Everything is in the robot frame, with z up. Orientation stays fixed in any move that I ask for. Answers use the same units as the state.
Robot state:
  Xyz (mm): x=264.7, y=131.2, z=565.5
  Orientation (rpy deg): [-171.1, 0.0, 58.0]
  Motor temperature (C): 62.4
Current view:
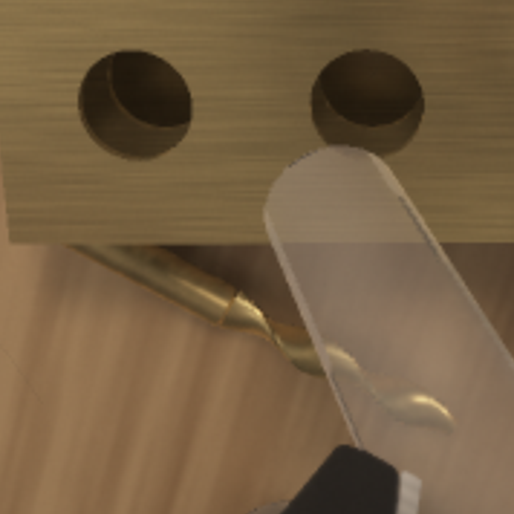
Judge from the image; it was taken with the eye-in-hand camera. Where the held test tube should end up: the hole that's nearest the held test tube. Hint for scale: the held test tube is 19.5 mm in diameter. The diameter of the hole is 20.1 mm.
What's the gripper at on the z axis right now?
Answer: 565.5
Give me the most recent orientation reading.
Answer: [-171.1, 0.0, 58.0]
